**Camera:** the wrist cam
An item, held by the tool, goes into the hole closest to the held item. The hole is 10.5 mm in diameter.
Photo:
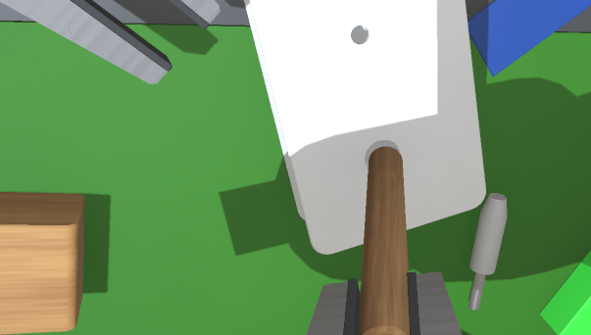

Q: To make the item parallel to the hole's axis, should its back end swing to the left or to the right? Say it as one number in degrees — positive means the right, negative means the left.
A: 17.5
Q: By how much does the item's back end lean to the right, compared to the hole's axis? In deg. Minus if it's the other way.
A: -17.5
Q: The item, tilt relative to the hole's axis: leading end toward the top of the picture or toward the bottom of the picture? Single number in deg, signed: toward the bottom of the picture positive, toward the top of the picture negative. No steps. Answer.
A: -1.4
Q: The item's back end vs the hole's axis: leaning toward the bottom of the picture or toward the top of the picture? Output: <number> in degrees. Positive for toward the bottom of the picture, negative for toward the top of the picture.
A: 1.4
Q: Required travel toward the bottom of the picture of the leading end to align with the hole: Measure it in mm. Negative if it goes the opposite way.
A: 0.2
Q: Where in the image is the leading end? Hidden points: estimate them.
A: (385, 160)
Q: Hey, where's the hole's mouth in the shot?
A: (382, 157)
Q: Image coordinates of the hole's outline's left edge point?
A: (365, 159)
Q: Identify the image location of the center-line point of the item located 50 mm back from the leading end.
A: (385, 254)
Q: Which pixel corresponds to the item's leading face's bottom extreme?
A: (385, 173)
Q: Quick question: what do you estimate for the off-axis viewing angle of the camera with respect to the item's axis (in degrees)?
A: 24.7 degrees
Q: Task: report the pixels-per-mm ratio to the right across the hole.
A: 3.2
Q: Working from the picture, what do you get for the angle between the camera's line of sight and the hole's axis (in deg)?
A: 28.2 degrees
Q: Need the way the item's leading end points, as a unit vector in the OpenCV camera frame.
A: [-0.03, -0.40, 0.92]
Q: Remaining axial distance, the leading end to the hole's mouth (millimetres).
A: 2.9 mm
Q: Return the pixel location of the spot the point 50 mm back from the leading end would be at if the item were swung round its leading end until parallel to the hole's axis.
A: (451, 243)
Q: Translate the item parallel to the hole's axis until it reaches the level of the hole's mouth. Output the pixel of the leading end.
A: (382, 157)
